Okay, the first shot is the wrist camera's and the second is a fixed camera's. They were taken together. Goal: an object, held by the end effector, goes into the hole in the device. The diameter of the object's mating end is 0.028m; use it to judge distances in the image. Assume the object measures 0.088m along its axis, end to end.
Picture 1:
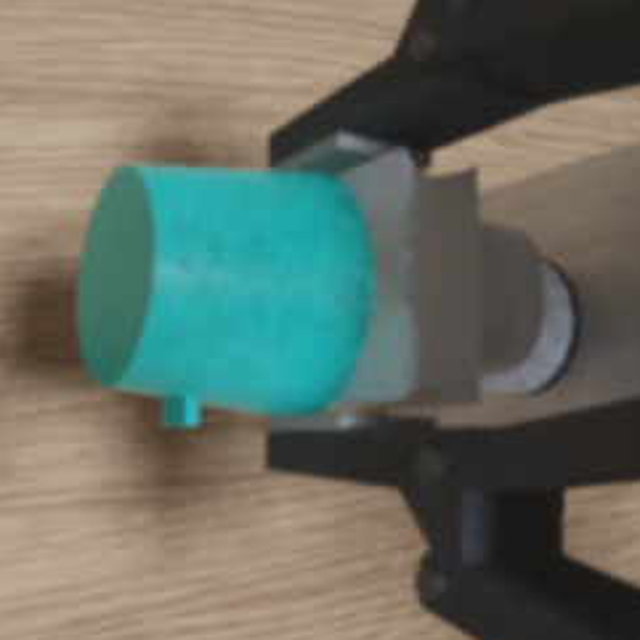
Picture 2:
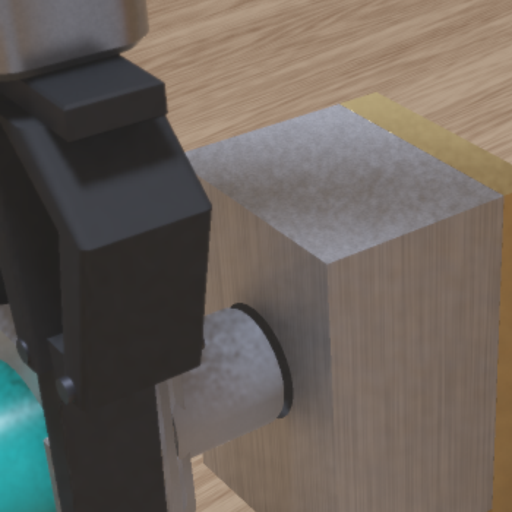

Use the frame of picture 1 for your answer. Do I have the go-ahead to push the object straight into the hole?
Yes. It's lined up and straight, so push it straight in.
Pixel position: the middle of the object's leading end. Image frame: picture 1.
x=524, y=325
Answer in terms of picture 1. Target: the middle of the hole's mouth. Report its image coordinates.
x=530, y=325
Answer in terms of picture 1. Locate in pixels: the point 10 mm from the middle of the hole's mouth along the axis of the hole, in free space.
x=495, y=321
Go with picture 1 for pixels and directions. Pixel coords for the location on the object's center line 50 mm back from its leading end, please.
x=317, y=298
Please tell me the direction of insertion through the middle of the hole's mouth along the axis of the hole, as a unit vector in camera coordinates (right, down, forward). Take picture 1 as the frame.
[0.90, 0.04, 0.44]
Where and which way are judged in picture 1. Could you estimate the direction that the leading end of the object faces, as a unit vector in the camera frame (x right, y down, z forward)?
[0.90, 0.05, 0.43]
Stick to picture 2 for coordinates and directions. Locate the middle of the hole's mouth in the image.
x=257, y=361
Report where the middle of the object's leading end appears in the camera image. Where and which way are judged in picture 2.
x=251, y=363
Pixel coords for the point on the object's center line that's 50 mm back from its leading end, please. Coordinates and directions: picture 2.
x=45, y=449
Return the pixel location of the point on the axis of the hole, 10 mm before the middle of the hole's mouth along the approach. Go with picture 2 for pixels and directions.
x=220, y=377
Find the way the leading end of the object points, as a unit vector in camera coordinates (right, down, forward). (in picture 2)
[0.77, -0.34, 0.54]
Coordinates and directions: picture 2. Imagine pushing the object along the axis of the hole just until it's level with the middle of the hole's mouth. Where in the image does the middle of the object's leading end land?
x=257, y=361
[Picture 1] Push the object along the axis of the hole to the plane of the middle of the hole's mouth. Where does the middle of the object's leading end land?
x=530, y=325
